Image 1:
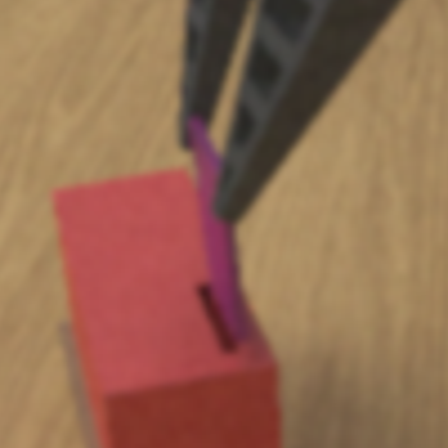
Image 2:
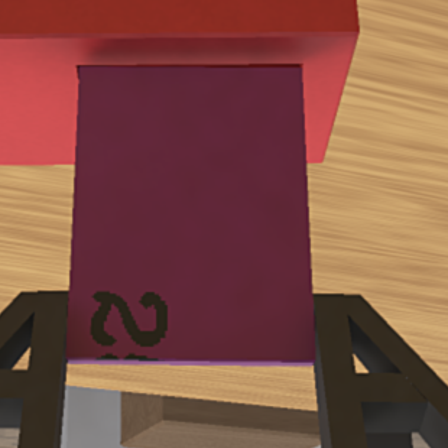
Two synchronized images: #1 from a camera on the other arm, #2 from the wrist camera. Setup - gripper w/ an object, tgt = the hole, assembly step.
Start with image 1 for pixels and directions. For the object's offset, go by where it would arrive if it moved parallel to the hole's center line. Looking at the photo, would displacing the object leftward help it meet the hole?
Yes
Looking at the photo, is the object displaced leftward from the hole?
No
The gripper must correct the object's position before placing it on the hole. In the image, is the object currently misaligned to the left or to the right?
To the right
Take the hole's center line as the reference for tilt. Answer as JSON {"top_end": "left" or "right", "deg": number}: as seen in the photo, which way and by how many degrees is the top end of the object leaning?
{"top_end": "left", "deg": 3}
